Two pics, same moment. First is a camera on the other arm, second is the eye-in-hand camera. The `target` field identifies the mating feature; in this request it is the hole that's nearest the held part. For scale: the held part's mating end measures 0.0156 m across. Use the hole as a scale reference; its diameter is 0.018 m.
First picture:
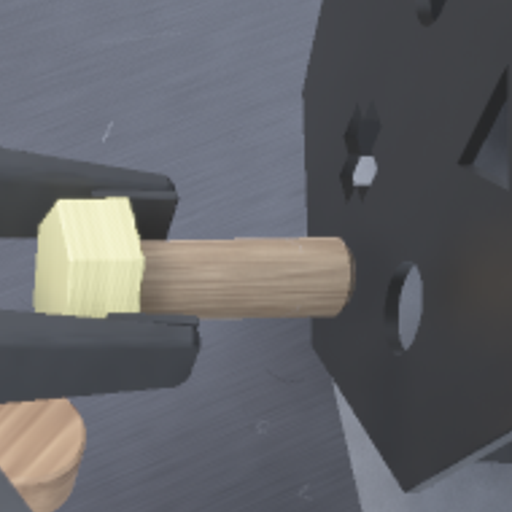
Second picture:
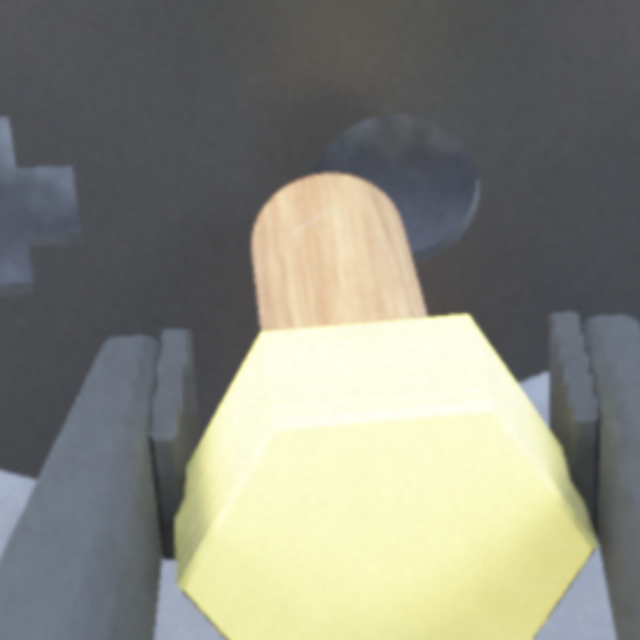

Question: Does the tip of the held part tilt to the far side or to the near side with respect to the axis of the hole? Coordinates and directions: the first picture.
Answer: Far side
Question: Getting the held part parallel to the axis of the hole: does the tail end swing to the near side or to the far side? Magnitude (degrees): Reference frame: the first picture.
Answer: Far side, 4 degrees
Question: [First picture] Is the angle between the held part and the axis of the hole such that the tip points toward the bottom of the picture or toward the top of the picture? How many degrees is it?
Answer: Up, 3 degrees
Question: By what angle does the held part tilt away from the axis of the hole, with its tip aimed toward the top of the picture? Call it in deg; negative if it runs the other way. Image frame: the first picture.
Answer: +3
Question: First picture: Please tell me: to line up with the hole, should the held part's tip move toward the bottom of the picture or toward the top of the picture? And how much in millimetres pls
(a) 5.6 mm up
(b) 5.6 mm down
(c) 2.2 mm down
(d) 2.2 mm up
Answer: b
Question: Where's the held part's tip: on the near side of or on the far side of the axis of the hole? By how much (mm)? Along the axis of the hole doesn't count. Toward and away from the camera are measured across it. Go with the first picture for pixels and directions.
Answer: Far side, 4.9 mm
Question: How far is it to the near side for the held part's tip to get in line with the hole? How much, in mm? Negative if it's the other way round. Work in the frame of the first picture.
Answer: +4.9
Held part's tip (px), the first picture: [343, 276]
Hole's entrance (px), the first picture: [402, 307]
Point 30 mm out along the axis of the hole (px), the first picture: [244, 302]
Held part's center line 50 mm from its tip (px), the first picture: [89, 282]
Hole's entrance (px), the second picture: [395, 192]
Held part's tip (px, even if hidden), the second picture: [326, 234]
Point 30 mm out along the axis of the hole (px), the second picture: [406, 332]
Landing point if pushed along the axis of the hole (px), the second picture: [326, 191]
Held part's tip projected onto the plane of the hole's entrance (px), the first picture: [395, 278]
